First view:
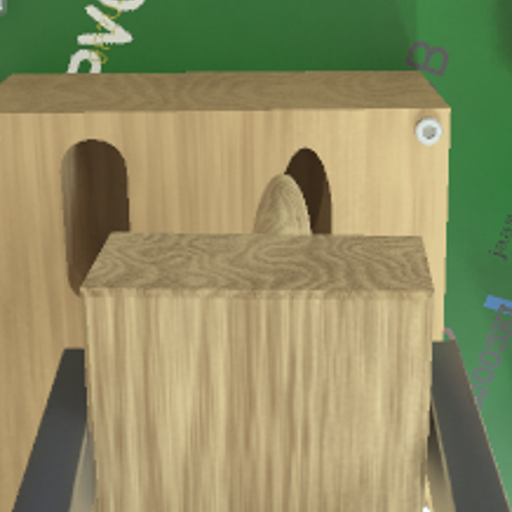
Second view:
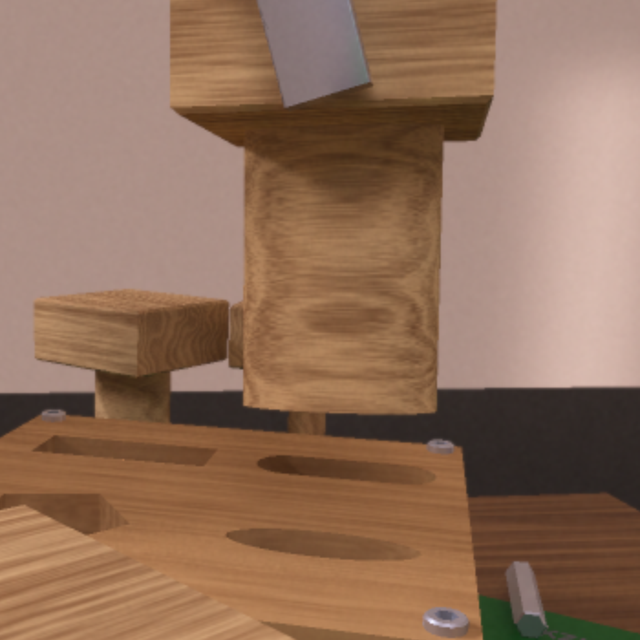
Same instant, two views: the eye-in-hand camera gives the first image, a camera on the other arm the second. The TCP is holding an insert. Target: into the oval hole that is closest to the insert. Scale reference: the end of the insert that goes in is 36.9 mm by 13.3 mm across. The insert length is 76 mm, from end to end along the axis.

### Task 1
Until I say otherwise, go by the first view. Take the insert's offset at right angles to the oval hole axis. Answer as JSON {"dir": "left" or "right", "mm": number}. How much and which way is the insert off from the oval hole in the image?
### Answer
{"dir": "left", "mm": 6}

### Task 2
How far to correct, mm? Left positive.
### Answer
-6 mm

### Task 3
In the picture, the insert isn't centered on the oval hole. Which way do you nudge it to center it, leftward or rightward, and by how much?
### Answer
Rightward, 6 mm

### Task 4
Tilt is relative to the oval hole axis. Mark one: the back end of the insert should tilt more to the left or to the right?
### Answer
right

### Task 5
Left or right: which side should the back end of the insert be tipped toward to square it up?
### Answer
Right

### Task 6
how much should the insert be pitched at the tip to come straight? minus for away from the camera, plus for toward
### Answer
-2°

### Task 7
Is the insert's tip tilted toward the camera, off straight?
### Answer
Yes.

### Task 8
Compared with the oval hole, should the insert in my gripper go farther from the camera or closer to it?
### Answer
It should go farther from the camera.

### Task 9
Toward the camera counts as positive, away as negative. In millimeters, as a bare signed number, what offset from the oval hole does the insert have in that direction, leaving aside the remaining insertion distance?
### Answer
2

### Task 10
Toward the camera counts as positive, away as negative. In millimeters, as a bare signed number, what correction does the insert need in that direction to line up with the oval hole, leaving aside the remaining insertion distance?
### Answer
-2
